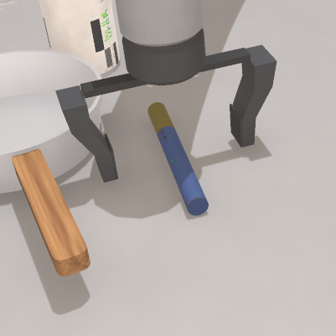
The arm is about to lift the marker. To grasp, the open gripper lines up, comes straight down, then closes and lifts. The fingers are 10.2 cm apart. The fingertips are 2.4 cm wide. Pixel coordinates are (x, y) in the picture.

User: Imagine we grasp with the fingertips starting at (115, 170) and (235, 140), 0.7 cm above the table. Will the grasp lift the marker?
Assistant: Yes.
